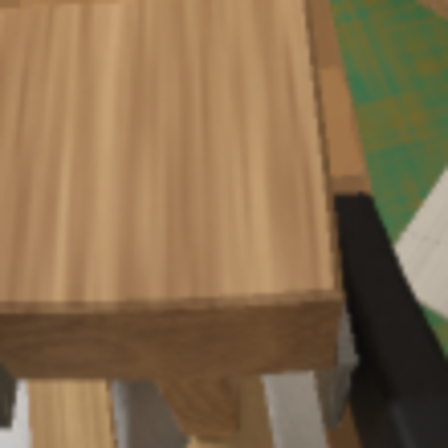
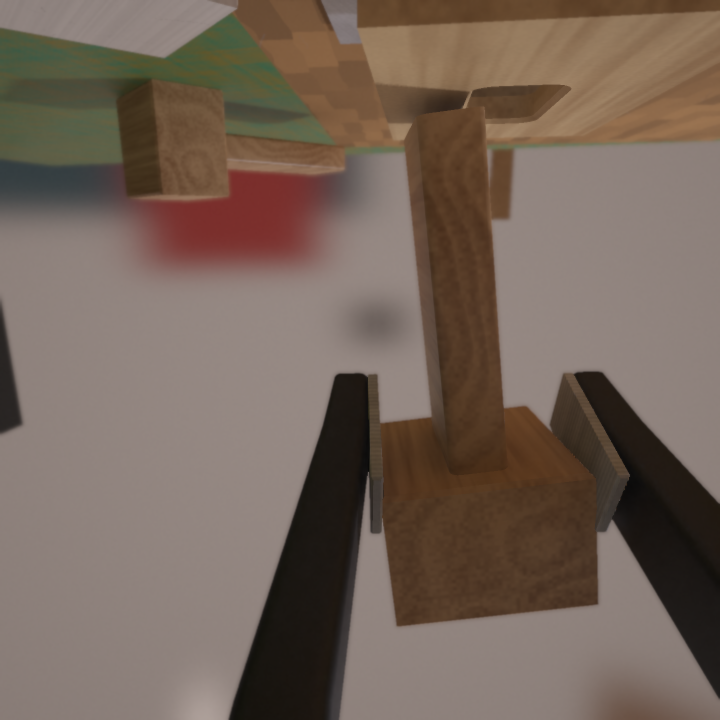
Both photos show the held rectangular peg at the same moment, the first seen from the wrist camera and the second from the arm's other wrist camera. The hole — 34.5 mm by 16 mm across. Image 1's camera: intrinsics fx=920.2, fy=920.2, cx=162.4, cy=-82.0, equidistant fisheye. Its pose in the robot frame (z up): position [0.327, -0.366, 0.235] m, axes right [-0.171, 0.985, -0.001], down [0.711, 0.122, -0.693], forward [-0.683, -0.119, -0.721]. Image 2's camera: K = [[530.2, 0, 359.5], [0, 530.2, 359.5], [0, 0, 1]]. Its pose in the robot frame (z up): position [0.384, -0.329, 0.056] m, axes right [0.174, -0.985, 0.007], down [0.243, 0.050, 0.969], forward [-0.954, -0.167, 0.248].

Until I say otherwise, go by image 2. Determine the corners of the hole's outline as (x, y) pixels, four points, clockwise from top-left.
(475, 88), (570, 85), (530, 122), (460, 124)
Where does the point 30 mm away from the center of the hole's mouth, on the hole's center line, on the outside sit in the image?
(498, 257)
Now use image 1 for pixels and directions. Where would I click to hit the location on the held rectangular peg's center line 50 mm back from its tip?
(186, 290)
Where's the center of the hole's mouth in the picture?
(147, 380)
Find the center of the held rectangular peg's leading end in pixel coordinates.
(209, 367)
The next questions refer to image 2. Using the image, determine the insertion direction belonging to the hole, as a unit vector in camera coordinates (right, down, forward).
[-0.01, -0.97, -0.25]
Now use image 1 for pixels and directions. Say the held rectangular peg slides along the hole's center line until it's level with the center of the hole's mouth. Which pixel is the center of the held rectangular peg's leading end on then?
(208, 371)
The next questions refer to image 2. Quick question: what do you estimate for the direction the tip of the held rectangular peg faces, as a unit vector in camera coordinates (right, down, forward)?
[-0.13, -0.96, -0.24]
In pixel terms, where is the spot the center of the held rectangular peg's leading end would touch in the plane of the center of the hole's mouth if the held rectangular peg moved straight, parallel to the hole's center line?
(439, 110)
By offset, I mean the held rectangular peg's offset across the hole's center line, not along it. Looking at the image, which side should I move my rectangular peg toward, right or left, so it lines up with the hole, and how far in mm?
Right, 13.6 mm
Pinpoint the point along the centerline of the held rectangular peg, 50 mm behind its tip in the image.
(458, 356)
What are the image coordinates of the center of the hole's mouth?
(506, 107)
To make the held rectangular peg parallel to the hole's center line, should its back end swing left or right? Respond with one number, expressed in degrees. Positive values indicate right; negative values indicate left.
-7
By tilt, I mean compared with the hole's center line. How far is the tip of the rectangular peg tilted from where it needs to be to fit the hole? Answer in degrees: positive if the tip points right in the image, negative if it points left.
-7°
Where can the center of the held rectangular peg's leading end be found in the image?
(439, 126)
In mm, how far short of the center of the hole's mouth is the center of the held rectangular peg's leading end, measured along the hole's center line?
3.0 mm
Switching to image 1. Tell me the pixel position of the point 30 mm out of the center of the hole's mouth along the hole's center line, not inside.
(144, 340)
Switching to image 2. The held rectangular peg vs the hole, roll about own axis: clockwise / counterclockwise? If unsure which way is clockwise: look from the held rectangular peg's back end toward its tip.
clockwise
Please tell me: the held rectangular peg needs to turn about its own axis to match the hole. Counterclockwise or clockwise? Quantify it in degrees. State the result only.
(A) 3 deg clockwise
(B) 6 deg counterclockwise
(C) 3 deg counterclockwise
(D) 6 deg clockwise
B
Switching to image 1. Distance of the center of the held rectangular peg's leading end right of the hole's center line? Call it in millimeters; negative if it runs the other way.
13.3
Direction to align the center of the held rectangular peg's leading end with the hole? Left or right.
left
